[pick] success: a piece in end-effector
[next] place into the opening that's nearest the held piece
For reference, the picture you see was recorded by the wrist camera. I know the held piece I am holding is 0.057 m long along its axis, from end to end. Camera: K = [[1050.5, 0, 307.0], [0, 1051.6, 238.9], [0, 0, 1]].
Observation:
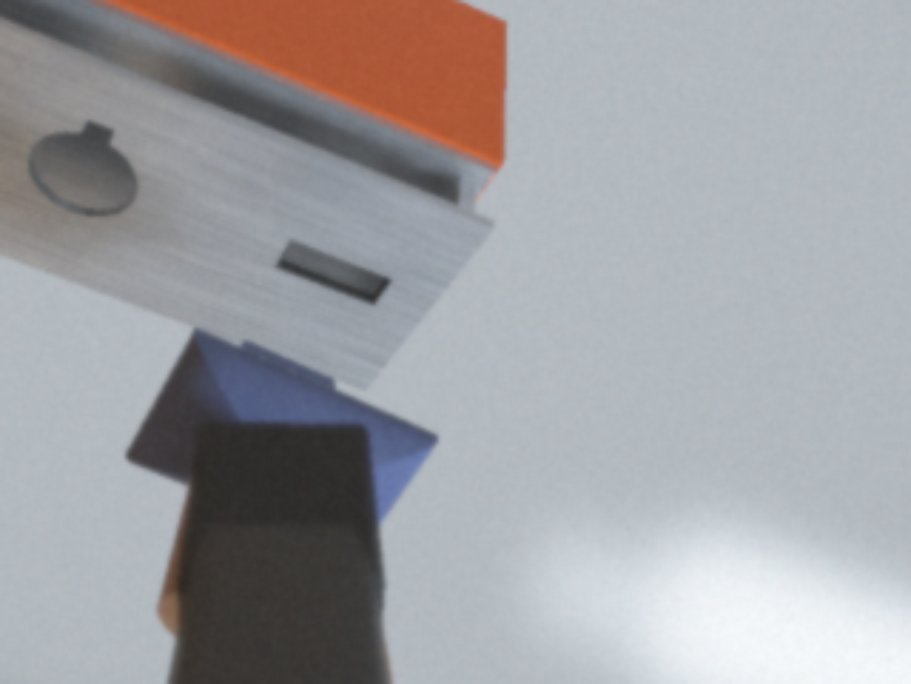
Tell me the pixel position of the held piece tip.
(283, 369)
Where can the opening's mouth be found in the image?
(333, 273)
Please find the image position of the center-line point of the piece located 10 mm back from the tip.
(282, 405)
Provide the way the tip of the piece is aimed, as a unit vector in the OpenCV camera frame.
[-0.01, -0.42, 0.91]
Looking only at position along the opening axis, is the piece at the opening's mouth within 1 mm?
No
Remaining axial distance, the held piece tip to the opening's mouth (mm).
24 mm
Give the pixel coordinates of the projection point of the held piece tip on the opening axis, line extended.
(314, 383)
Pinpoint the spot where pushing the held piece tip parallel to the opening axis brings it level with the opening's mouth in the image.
(305, 260)
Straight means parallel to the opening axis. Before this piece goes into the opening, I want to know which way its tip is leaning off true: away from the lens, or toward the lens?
Away from the lens
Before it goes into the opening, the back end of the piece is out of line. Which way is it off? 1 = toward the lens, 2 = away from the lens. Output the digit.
1
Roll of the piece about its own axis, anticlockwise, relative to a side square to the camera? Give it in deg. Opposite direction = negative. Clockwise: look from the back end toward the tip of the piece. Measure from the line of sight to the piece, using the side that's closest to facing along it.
-26
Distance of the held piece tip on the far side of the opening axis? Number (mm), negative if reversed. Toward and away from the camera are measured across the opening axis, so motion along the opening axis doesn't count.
-2
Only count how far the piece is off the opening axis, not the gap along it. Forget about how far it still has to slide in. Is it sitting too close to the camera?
Yes
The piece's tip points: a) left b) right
a
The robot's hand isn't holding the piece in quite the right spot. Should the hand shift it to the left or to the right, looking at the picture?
It should shift it to the right.
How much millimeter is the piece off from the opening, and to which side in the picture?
5 mm to the left
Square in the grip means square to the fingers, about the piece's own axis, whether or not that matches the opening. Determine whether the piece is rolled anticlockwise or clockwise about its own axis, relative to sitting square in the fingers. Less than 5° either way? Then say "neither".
Clockwise
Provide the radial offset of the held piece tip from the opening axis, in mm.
6 mm
